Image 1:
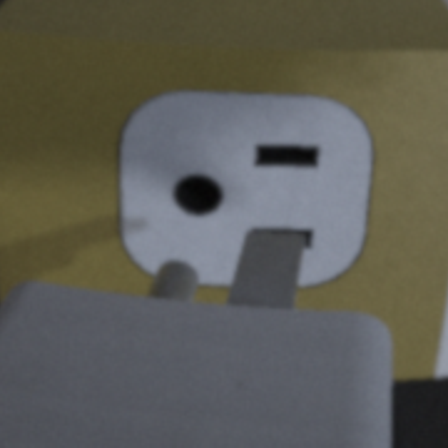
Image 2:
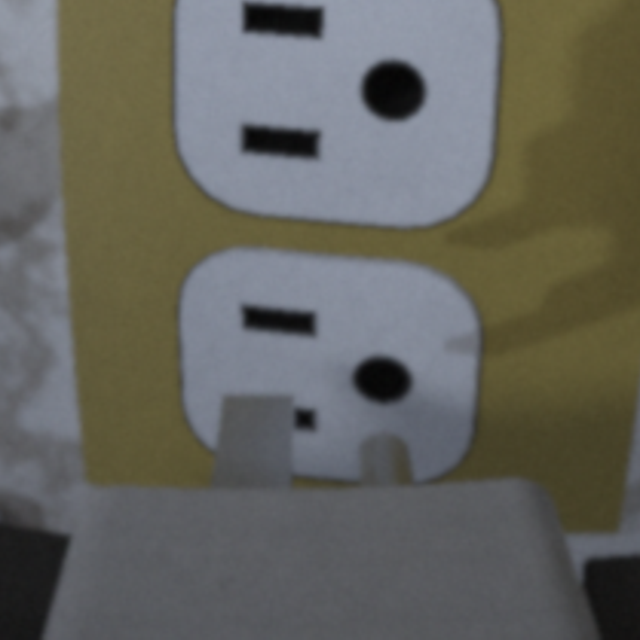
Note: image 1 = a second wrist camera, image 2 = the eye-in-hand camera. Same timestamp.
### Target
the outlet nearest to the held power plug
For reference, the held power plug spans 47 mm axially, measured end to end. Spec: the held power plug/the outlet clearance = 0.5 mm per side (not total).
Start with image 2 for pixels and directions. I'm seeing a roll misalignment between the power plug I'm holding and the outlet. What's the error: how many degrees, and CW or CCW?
3.1° CCW
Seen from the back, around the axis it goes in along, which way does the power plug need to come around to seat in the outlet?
Clockwise
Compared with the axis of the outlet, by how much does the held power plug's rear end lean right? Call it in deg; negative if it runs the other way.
8.5
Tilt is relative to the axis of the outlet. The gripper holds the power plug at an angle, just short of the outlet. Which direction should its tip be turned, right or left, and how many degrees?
Right, 8.5 degrees
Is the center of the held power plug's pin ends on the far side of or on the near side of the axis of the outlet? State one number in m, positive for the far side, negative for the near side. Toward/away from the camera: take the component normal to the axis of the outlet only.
-0.0019
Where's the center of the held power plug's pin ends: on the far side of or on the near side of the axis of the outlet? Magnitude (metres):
Near side, 0.0019 m
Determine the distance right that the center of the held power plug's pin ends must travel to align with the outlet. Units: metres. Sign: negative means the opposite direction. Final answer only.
-0.0012
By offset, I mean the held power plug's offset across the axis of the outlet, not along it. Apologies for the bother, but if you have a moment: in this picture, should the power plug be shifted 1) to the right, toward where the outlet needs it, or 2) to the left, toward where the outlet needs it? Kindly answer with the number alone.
2
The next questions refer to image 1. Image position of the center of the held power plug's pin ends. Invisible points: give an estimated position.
x=230, y=278
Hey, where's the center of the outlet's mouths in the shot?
x=244, y=197
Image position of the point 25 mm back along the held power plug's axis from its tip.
x=186, y=424
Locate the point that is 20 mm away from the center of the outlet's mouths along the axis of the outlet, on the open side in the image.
x=245, y=285
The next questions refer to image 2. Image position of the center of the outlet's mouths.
x=327, y=375
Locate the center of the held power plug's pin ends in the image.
x=319, y=451
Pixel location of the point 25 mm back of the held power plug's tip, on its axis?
x=323, y=635
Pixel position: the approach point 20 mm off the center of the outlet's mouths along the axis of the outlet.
x=296, y=484
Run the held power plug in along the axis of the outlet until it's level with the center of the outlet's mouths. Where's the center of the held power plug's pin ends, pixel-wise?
x=342, y=364
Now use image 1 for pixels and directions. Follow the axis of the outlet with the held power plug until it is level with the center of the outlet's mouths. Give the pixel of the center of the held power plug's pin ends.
x=231, y=207
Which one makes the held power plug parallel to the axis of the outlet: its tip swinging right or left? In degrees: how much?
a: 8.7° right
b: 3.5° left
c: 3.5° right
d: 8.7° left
d
